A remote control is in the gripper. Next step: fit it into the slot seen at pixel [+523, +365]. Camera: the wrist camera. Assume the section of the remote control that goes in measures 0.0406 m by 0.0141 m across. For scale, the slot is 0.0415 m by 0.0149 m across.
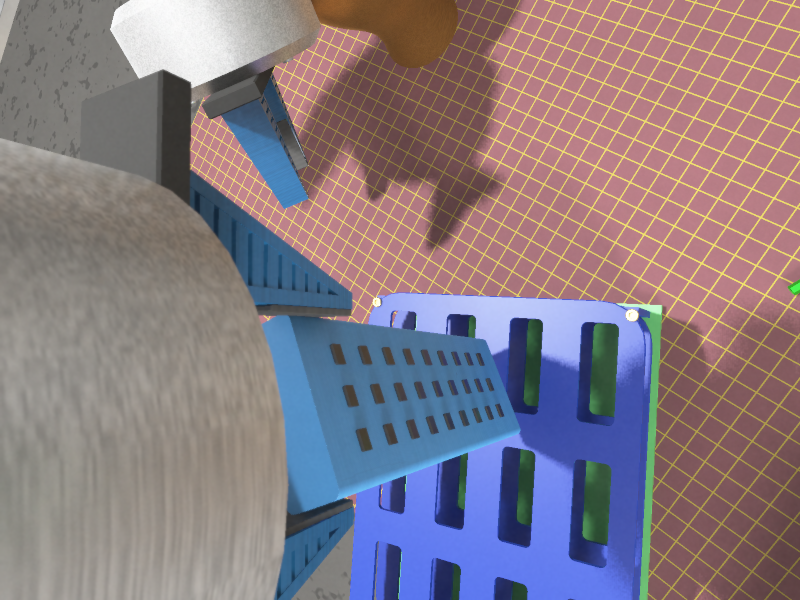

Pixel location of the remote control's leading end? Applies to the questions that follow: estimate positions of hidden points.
[487, 389]
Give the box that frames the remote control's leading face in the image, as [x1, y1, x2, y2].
[455, 337, 522, 443]
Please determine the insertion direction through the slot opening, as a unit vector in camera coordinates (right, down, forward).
[0.49, 0.06, 0.87]
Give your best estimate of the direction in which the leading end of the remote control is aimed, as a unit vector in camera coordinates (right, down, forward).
[0.47, 0.11, 0.88]
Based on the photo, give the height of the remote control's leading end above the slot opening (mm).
21 mm
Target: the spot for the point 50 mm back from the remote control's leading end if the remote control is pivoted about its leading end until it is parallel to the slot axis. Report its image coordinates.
[433, 402]
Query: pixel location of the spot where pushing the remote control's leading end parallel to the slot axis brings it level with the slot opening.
[504, 385]
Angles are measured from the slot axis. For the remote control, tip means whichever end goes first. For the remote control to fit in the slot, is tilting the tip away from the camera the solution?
No
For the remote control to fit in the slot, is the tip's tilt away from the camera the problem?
Yes
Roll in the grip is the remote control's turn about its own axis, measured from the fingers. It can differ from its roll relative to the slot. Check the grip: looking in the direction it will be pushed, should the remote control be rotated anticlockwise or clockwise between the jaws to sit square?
It should be rotated clockwise between the jaws.
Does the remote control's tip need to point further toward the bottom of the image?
No
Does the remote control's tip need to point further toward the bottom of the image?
No
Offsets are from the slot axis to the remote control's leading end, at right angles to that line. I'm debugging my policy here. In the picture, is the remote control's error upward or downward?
Downward
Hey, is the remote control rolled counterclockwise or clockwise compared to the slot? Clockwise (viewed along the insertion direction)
counterclockwise
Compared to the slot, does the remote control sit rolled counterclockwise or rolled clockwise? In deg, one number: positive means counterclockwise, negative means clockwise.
27
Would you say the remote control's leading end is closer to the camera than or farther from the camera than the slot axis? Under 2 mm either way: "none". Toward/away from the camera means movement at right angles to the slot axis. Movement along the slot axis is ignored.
farther
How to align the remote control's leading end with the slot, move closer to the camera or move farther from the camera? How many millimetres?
closer, 11 mm
